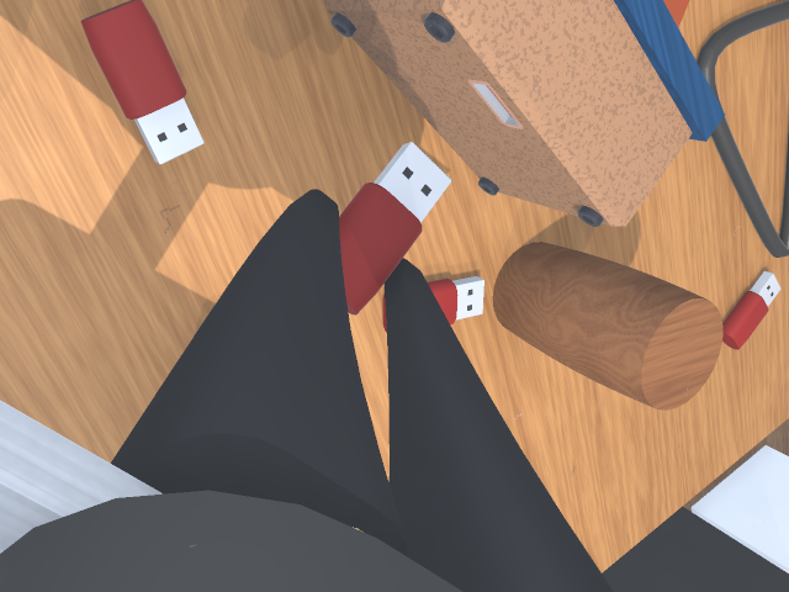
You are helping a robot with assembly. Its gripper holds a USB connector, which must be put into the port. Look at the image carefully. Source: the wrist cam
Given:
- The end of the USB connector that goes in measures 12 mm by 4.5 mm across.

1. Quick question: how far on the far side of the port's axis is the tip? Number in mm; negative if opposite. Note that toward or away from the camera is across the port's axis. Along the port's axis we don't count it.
5.0

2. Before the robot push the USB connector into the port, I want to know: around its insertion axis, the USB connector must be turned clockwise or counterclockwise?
Clockwise

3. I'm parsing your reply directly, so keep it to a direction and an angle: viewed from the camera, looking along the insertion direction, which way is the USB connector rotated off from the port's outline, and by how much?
counterclockwise 17°

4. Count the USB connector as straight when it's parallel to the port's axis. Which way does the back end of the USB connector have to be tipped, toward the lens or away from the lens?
Away from the lens

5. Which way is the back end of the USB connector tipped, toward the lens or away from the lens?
Toward the lens

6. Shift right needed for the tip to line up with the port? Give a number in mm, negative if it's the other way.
4.2

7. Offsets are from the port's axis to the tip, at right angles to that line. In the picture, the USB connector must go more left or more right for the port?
More right

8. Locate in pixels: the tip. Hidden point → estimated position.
[427, 162]

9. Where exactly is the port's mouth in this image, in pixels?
[496, 104]

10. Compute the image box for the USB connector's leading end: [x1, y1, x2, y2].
[402, 140, 453, 182]

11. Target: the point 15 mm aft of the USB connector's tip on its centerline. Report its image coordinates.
[386, 217]

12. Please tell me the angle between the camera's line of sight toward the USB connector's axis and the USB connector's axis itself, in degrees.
67

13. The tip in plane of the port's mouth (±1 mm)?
No

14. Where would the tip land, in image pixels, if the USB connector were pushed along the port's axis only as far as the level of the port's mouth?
[474, 99]
